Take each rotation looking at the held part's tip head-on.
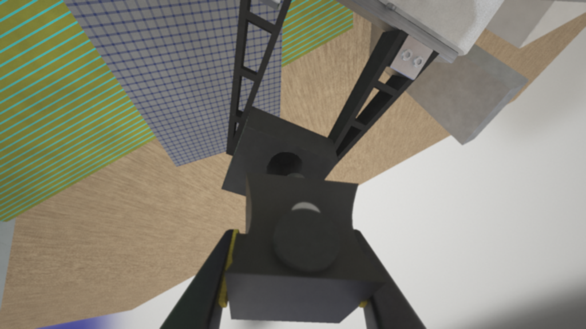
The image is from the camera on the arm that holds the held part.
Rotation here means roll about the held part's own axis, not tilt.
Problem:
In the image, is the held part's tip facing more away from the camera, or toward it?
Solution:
away
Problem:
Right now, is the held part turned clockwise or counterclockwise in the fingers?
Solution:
counterclockwise
